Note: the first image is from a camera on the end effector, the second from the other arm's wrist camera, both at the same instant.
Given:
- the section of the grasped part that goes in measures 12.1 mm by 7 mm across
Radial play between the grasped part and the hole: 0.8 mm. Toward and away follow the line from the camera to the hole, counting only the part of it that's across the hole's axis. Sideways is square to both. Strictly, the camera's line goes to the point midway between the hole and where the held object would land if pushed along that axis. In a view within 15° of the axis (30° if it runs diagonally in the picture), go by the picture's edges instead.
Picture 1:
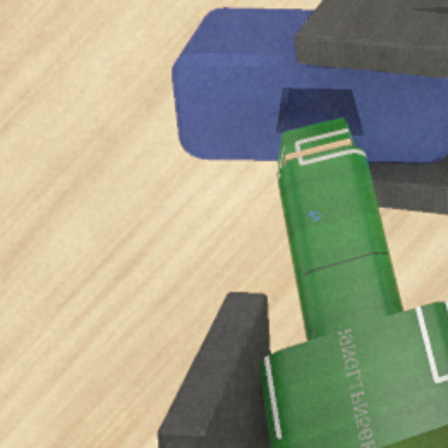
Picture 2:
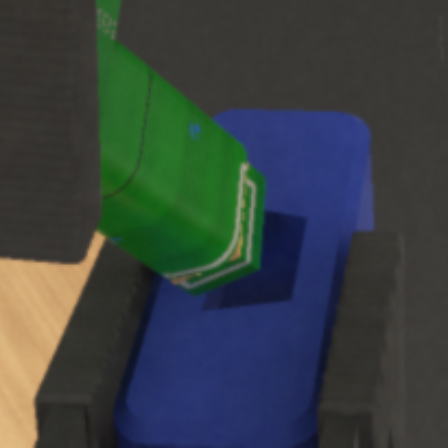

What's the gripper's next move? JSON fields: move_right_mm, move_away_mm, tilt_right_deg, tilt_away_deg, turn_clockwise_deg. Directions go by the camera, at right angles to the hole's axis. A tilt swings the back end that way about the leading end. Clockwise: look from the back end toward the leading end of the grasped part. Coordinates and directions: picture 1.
{"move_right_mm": -0.9, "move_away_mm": -2.1, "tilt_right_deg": -28, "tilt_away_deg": -15, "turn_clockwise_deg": 0}
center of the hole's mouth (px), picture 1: (318, 111)
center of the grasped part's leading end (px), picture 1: (314, 136)
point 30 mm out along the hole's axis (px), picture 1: (266, 240)
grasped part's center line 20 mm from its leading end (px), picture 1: (339, 252)
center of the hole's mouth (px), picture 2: (258, 256)
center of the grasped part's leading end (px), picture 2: (233, 231)
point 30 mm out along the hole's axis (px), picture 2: (238, 19)
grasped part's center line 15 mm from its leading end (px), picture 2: (153, 171)
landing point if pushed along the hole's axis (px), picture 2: (236, 256)
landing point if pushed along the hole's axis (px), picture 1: (319, 124)
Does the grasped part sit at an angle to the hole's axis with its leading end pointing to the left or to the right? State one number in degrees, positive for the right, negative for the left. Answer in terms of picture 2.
27
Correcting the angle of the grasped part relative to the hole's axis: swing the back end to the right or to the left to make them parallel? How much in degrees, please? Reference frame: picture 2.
right, 27°
